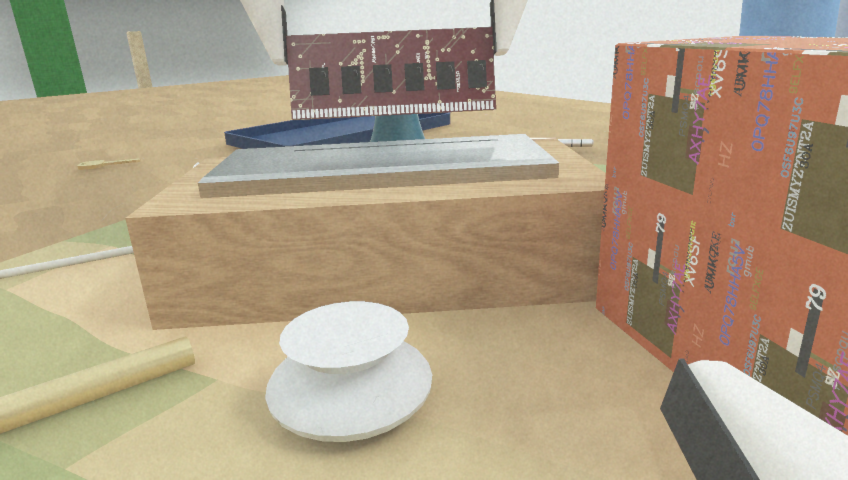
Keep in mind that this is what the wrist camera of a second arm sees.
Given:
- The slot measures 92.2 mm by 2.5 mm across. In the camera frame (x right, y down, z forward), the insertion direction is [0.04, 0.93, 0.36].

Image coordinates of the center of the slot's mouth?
(396, 145)
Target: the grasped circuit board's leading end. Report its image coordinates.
(394, 114)
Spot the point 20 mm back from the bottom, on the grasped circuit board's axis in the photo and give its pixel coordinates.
(392, 69)
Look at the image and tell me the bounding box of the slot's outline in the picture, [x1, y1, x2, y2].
[297, 139, 495, 151]
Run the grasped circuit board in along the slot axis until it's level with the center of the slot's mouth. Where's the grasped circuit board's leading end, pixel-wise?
(396, 144)
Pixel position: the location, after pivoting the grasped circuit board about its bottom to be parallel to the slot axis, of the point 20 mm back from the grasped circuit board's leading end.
(392, 68)
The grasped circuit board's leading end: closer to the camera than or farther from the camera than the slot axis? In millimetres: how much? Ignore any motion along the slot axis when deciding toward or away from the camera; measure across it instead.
Hard to tell from this view: probably between 3.0 mm closer and 7.0 mm farther. A closer look or another angle would help.
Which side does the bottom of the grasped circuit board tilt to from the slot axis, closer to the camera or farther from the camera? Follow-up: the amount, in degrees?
19° closer
